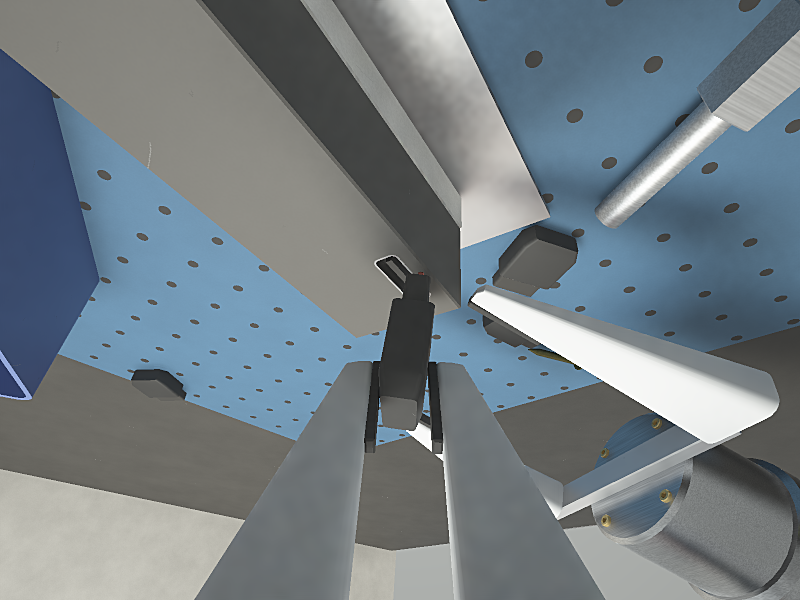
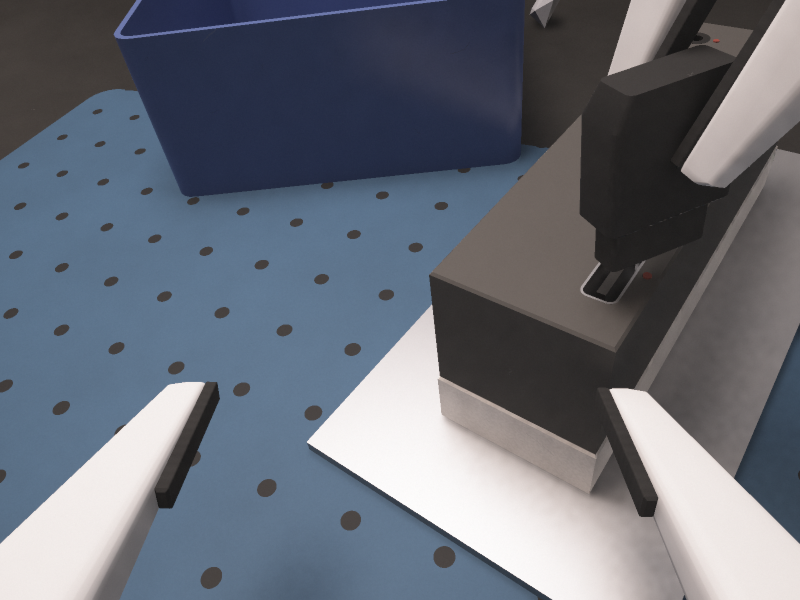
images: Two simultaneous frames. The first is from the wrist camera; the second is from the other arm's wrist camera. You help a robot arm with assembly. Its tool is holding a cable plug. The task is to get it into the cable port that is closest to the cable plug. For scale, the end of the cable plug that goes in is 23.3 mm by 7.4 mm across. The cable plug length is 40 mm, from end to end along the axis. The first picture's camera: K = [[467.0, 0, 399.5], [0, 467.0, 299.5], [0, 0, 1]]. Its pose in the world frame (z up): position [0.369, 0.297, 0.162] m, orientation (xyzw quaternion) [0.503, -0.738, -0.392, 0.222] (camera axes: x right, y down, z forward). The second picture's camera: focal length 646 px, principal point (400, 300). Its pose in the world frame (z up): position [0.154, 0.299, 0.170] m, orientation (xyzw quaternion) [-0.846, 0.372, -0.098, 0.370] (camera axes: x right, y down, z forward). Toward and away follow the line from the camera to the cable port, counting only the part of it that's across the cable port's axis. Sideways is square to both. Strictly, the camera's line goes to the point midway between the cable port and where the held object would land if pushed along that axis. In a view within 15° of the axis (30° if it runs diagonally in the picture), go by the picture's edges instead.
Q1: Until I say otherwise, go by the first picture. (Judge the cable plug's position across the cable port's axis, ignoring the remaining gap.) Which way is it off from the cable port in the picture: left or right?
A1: Right
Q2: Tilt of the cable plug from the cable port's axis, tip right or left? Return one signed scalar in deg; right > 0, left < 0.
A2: 5
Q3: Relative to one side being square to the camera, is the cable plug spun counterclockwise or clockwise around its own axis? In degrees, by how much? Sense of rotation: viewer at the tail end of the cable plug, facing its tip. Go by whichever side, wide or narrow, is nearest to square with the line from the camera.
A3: 4 degrees counterclockwise
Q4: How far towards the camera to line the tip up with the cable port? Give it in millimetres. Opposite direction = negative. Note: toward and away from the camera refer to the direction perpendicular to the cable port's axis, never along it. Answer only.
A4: -2.8
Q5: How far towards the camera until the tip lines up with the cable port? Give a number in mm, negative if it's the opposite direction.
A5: -2.8
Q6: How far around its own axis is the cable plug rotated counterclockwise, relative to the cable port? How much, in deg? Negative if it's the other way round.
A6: -32
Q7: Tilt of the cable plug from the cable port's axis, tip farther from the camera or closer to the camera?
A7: closer
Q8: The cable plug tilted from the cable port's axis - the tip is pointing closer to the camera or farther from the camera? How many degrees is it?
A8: 2 degrees closer
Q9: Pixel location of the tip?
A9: (417, 296)
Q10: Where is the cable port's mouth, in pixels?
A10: (403, 279)
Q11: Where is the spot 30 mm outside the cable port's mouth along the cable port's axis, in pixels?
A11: (397, 358)
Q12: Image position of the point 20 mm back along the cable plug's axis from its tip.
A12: (408, 351)
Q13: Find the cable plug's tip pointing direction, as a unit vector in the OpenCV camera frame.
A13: [0.15, -0.81, 0.57]
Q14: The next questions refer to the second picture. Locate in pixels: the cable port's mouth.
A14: (618, 266)
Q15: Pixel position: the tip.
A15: (648, 246)
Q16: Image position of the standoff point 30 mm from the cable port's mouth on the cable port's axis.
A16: (638, 155)
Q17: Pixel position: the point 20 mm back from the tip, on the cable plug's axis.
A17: (657, 166)
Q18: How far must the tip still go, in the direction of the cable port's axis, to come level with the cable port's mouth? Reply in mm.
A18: 8.7 mm
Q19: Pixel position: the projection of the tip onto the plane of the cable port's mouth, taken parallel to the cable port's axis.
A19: (641, 275)
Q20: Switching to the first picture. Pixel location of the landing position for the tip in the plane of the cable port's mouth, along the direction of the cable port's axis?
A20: (418, 275)
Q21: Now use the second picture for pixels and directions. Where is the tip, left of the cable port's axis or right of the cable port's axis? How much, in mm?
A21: 5.3 mm right
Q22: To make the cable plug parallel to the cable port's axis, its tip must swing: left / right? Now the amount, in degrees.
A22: 4 degrees left
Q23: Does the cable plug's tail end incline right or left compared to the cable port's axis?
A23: left
